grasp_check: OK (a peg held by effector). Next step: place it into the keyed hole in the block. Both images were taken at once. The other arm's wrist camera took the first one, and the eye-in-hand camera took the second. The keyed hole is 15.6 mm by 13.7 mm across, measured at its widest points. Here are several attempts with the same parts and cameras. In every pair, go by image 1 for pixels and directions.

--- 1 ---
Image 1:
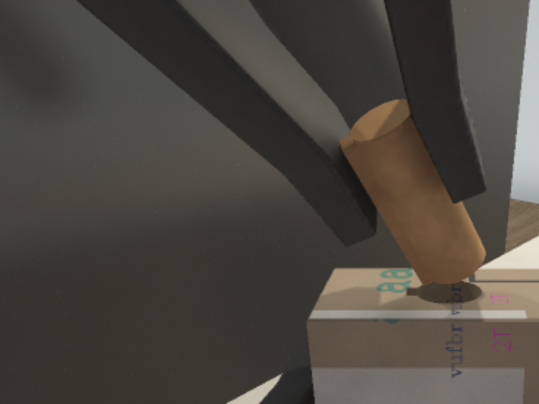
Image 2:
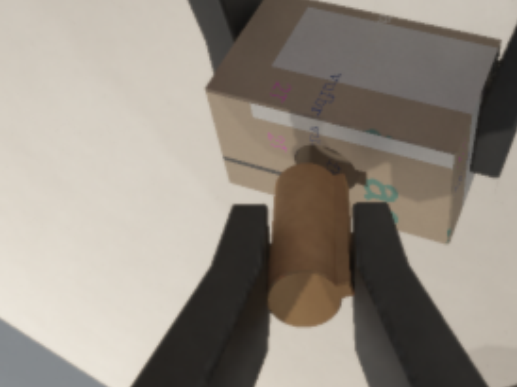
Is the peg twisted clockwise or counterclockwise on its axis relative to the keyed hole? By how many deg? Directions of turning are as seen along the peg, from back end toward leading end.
counterclockwise, 16.1 degrees
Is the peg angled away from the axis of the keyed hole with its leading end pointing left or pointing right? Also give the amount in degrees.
right, 22.7 degrees
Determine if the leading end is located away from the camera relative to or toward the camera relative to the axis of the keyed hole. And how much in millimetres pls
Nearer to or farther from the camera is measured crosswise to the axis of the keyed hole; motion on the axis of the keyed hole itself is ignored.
0 mm
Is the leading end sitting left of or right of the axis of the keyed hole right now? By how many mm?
right, 2 mm
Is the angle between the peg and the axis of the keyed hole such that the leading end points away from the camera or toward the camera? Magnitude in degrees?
away, 20.6 degrees
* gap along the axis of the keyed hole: 6 mm

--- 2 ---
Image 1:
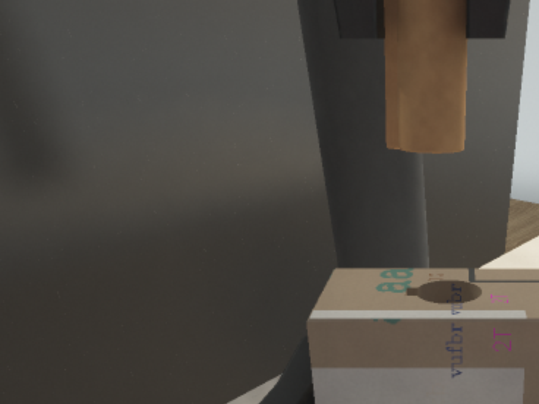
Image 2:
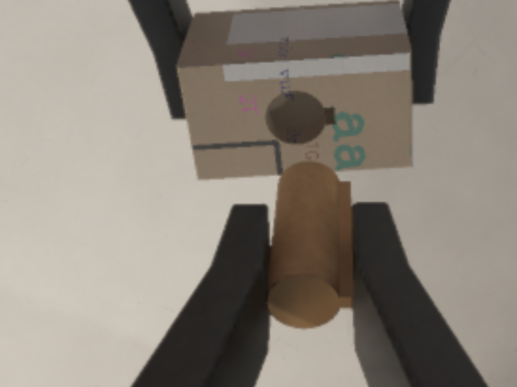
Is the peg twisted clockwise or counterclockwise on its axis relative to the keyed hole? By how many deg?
clockwise, 3.5 degrees
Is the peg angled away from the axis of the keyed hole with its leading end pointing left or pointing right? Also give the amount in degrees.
left, 1.5 degrees
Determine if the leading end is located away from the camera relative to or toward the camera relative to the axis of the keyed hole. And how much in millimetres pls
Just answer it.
0 mm
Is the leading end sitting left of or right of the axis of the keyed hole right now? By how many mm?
left, 3 mm
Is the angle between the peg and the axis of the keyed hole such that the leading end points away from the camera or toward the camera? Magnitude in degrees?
toward, 1.9 degrees
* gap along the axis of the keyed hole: 28 mm

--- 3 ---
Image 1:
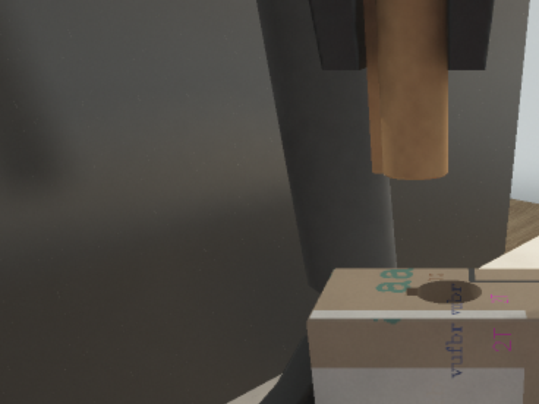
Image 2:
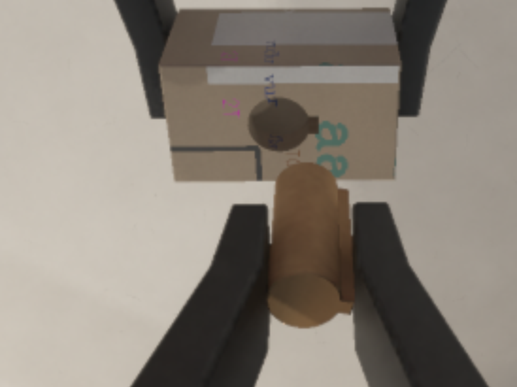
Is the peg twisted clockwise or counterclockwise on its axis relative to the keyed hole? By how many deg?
clockwise, 12.7 degrees
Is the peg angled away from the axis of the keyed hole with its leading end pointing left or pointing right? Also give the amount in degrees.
0.0 degrees
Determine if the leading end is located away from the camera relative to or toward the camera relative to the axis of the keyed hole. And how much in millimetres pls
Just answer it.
away, 1 mm
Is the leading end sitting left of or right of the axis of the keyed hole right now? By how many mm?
left, 6 mm
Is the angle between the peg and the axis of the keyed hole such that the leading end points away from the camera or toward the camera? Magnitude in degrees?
0.0 degrees
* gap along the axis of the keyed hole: 24 mm

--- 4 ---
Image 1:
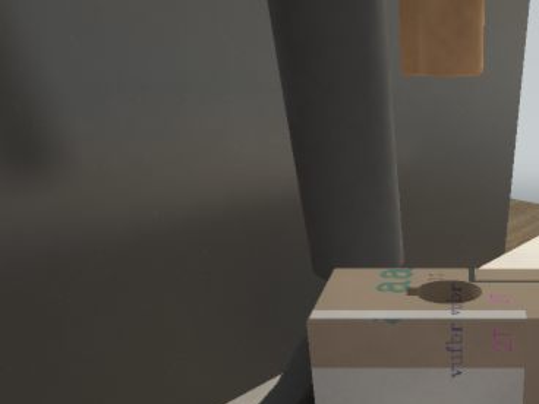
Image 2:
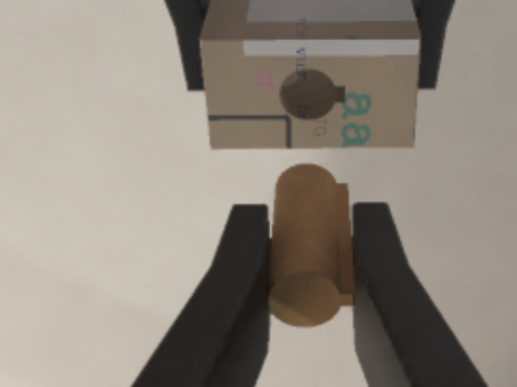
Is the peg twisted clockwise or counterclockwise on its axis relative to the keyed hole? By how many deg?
0.0 degrees
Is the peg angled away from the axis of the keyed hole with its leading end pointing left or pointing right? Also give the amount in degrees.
0.0 degrees
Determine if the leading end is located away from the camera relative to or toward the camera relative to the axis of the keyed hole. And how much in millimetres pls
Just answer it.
0 mm
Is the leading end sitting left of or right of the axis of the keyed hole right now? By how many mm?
0 mm
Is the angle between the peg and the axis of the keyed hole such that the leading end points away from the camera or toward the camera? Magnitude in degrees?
0.0 degrees
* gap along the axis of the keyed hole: 41 mm

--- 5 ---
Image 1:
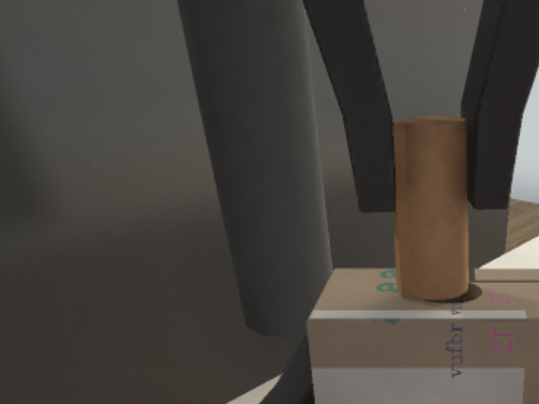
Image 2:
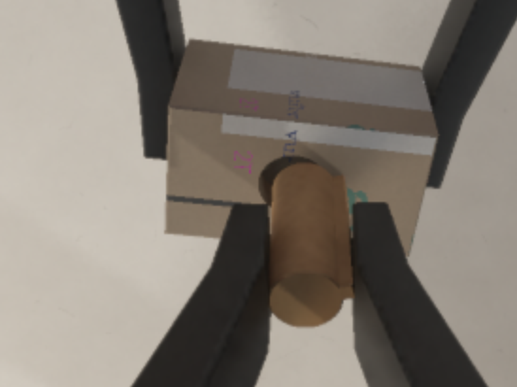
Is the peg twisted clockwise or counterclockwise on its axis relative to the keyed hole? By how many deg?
counterclockwise, 20.4 degrees
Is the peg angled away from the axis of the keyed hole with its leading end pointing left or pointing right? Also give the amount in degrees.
right, 0.6 degrees
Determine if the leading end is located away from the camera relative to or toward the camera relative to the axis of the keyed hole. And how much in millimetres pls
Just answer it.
0 mm
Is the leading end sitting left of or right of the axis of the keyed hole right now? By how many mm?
left, 2 mm
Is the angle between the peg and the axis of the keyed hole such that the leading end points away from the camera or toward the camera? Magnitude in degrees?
toward, 0.1 degrees
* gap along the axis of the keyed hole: 0 mm
